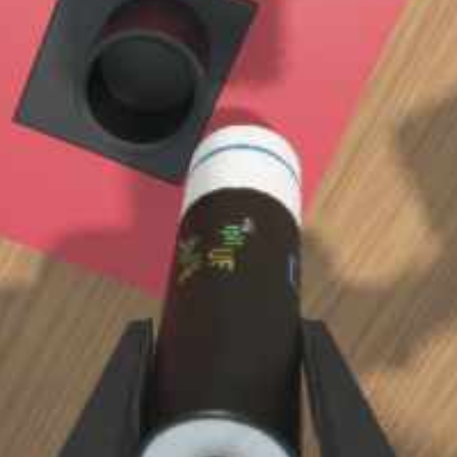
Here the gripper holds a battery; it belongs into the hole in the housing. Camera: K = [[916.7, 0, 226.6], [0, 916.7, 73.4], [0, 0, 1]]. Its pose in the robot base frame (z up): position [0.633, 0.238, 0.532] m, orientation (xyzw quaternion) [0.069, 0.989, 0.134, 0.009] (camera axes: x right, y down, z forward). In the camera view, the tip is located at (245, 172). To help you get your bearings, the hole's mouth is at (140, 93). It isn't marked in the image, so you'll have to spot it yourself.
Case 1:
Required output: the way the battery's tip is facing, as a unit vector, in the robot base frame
[-0.09, -0.17, -0.98]

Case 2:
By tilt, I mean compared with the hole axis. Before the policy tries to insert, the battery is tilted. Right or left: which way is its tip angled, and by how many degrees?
Right, 3 degrees

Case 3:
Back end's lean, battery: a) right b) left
b

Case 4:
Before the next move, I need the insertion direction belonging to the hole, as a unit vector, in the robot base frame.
[0.00, 0.00, -1.00]
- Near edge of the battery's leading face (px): (251, 124)
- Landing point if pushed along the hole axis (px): (244, 156)
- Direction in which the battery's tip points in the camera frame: [0.07, -0.44, 0.90]
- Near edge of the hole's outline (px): (145, 41)

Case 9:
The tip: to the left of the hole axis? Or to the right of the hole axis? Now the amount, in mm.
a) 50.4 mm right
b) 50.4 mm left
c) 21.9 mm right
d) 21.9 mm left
c

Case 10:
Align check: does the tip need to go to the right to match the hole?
No

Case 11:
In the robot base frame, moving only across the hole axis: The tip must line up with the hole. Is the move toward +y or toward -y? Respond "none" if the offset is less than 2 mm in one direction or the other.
-y
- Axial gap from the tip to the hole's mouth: 8.3 mm

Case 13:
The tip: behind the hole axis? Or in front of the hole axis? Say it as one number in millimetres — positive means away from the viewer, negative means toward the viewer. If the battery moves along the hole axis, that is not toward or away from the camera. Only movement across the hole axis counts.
+10.7

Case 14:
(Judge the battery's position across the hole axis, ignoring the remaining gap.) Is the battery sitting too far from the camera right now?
Yes

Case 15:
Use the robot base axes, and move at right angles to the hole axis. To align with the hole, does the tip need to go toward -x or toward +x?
+x

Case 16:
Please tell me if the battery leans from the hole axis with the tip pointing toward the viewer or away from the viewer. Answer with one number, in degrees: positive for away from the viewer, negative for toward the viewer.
-11
